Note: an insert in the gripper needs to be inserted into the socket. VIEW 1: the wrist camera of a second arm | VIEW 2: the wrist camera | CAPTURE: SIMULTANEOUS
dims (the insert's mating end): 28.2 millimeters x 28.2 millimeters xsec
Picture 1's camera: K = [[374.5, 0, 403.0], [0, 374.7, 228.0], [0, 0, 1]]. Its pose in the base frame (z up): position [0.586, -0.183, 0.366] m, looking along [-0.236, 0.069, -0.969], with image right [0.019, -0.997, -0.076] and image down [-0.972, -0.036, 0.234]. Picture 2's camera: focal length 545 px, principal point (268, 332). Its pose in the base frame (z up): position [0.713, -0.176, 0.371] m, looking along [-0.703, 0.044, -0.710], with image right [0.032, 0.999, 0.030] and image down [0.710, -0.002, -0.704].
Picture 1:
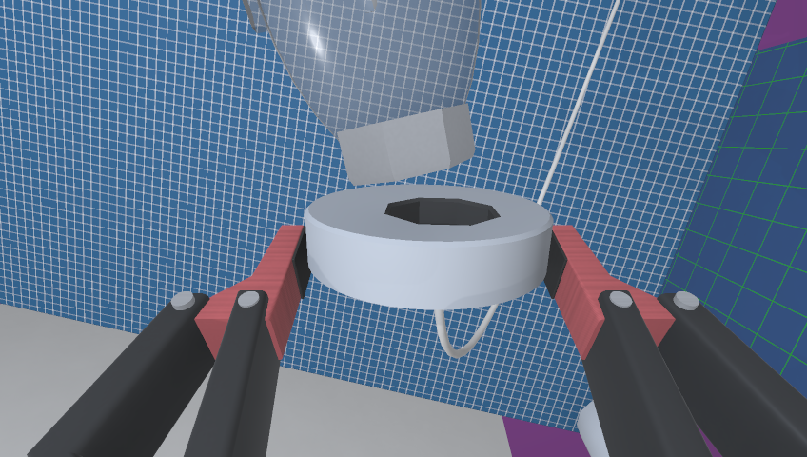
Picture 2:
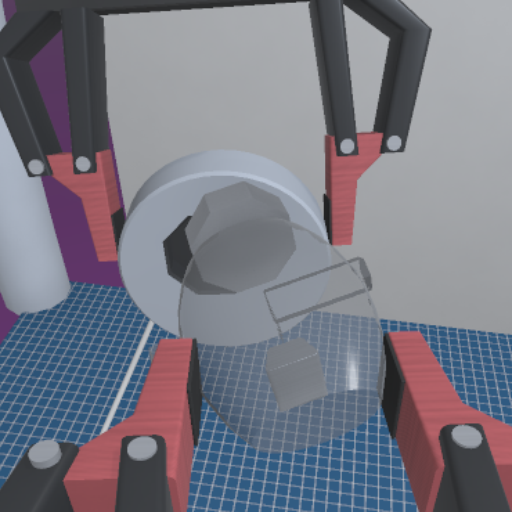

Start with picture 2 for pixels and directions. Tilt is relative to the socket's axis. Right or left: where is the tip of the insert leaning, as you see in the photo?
left
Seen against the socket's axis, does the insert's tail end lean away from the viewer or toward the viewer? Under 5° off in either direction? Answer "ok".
ok
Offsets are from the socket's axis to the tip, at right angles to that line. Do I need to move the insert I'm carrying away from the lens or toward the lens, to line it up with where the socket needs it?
I need to move it away from the lens.
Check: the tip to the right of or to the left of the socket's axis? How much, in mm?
6.8 mm right
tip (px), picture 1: (409, 168)
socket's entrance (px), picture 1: (440, 209)
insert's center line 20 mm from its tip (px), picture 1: (390, 77)
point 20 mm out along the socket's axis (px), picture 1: (444, 139)
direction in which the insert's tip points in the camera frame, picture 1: [0.21, 0.94, 0.27]
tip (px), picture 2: (236, 227)
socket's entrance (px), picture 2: (212, 257)
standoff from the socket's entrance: 14.3 mm
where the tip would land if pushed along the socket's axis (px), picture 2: (236, 203)
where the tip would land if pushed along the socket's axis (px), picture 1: (408, 228)
